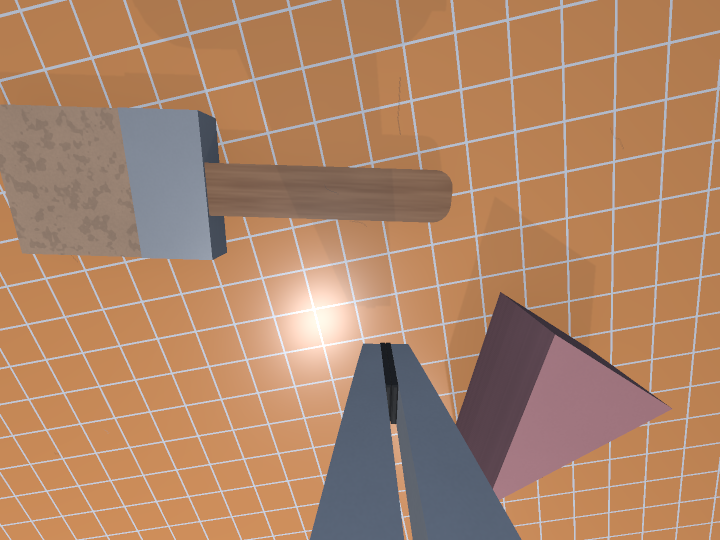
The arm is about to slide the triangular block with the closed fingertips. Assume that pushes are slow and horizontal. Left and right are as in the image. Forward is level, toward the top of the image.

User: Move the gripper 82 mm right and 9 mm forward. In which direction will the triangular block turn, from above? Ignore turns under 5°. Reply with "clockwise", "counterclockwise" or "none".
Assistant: clockwise
